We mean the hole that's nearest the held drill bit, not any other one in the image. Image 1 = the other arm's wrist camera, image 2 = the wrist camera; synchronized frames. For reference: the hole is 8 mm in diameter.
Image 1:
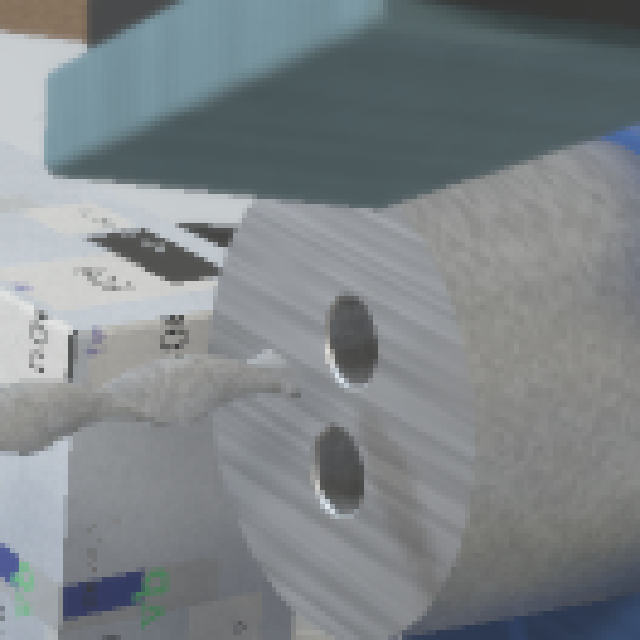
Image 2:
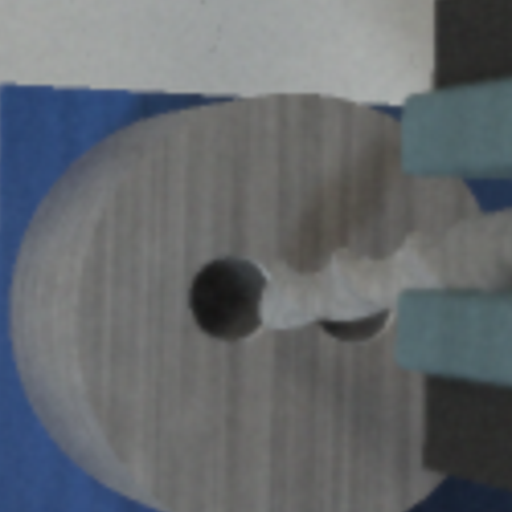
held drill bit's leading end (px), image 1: [282, 373]
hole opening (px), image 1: [350, 342]
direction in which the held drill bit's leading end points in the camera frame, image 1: [0.87, -0.19, 0.45]
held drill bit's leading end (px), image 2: [276, 296]
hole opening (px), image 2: [232, 298]
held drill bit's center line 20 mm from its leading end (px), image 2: [356, 281]
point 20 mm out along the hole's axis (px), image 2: [306, 305]
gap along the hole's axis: 7.2 mm
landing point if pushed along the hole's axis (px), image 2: [251, 294]
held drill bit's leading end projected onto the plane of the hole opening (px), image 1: [351, 363]
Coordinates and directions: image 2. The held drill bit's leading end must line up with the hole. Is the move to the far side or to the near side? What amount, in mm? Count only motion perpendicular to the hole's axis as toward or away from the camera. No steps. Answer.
1.8 mm to the near side
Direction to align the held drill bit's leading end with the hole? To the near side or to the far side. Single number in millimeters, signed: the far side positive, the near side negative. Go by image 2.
-1.8
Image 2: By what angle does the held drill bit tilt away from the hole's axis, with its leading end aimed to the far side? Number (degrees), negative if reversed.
+1
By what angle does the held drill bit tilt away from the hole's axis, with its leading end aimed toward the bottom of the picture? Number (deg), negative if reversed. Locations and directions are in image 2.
+5
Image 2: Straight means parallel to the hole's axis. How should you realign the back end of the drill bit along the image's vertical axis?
Tilt it down
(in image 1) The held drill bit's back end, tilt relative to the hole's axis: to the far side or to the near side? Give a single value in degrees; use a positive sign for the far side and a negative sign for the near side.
-5
